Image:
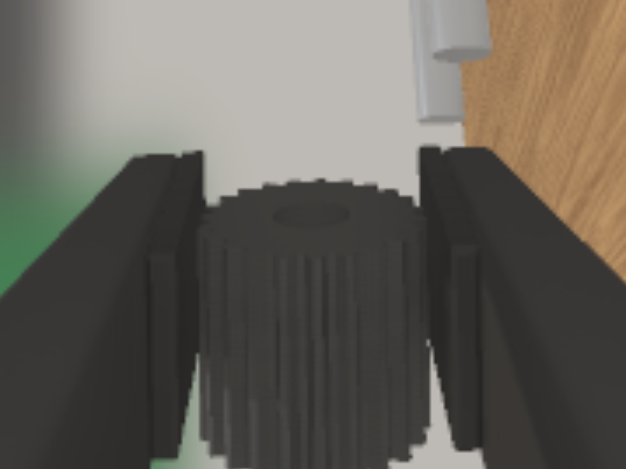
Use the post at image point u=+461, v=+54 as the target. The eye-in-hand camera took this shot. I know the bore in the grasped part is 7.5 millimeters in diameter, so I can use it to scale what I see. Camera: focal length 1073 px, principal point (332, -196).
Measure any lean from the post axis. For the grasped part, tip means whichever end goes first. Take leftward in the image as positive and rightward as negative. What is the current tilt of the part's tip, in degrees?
-2°
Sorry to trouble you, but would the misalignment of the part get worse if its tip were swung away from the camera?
No
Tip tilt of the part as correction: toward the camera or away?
As correction, the tip should be tilted 26° away from the camera.
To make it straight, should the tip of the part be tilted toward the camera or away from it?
The tip should be tilted 26° away from the camera.
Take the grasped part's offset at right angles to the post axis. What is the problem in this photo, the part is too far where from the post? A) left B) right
A
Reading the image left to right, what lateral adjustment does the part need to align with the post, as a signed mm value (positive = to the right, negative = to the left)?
+15.9 mm
